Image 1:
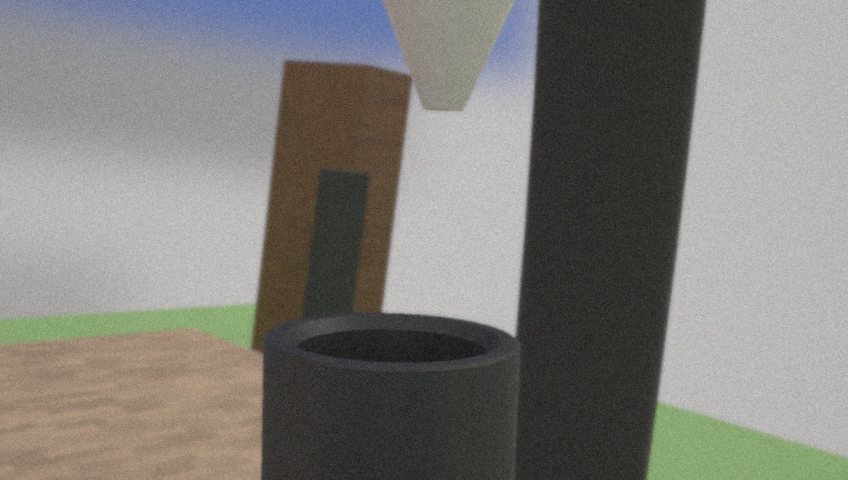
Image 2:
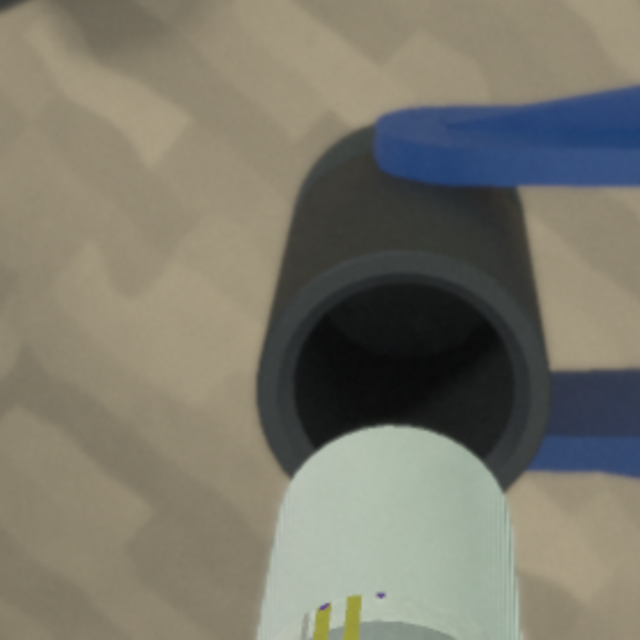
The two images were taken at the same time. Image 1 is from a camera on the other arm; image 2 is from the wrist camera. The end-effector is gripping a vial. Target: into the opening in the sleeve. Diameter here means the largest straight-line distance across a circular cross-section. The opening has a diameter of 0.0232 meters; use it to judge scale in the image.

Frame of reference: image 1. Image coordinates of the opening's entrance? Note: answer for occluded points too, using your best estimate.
x=392, y=336
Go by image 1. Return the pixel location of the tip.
x=443, y=109
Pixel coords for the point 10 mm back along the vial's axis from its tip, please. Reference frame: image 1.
x=446, y=24
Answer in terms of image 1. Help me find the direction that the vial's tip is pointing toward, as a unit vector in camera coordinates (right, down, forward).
[-0.04, 0.99, 0.10]
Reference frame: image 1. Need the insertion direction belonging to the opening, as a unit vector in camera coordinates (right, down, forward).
[-0.03, 0.99, 0.10]
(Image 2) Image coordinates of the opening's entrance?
x=403, y=394
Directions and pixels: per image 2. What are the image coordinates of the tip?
x=398, y=453
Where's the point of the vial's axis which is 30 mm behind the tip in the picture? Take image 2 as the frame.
x=390, y=610
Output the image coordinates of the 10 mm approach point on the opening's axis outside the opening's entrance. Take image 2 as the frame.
x=402, y=431
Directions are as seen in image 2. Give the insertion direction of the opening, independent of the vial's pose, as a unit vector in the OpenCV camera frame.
[0.00, -0.22, 0.97]
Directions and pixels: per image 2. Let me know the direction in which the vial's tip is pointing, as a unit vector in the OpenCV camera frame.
[0.01, -0.22, 0.98]
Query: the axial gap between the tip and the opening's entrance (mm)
27 mm
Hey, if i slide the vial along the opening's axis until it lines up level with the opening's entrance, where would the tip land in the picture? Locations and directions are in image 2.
x=401, y=346
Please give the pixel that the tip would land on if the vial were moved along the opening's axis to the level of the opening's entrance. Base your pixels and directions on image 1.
x=434, y=336
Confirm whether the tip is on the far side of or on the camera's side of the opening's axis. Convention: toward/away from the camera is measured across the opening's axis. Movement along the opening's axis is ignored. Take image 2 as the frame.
camera's side
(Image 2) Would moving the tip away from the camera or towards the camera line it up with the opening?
away
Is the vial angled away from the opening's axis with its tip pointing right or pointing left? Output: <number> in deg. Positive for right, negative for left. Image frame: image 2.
0.3
